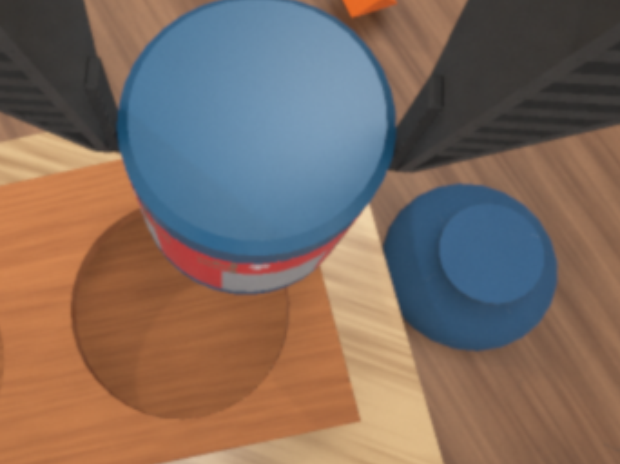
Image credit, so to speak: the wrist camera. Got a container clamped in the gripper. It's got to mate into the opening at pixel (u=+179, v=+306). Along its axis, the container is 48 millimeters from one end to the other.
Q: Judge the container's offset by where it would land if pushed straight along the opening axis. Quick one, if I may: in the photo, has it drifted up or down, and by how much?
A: Up, 22.2 mm
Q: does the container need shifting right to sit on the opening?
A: no
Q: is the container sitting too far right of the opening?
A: yes
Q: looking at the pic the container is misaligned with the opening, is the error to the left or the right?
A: to the right
